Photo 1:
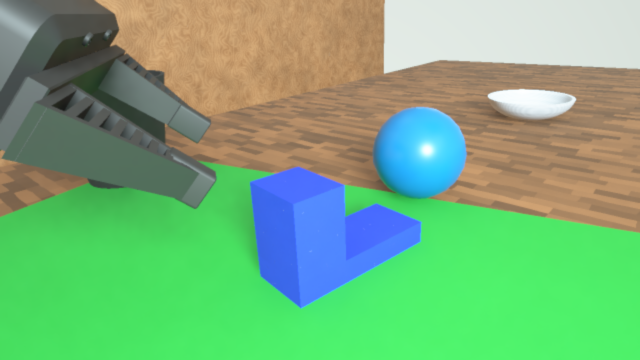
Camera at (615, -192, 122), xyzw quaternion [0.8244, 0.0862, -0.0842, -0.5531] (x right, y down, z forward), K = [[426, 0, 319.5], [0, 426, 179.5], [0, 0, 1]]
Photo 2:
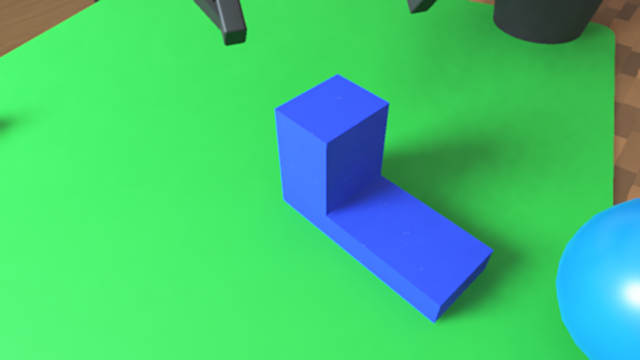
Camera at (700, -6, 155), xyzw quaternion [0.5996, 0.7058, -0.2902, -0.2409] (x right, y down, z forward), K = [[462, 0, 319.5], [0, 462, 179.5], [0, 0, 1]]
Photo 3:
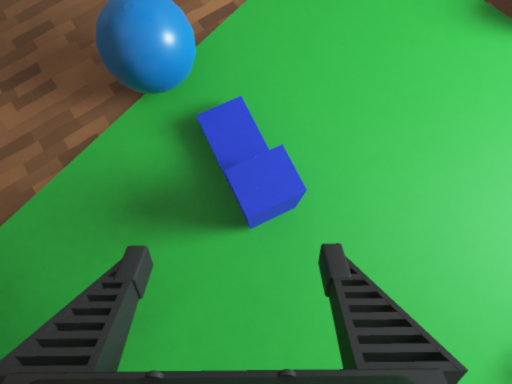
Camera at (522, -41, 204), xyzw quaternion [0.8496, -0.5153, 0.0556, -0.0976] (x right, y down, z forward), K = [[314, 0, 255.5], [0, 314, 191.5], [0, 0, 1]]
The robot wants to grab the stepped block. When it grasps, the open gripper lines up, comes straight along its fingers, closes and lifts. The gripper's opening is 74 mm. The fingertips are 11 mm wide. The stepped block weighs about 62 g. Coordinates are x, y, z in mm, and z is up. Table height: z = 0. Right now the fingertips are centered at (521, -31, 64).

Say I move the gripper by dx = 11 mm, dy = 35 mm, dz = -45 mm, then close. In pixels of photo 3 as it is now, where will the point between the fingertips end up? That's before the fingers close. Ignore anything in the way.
(198, 212)

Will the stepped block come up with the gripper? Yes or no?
No

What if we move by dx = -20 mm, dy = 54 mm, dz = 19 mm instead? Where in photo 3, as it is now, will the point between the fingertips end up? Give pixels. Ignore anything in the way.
(85, 234)

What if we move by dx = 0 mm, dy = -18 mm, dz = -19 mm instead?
(270, 273)

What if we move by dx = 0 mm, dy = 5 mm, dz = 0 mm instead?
(224, 249)

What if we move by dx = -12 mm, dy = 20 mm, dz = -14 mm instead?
(188, 257)
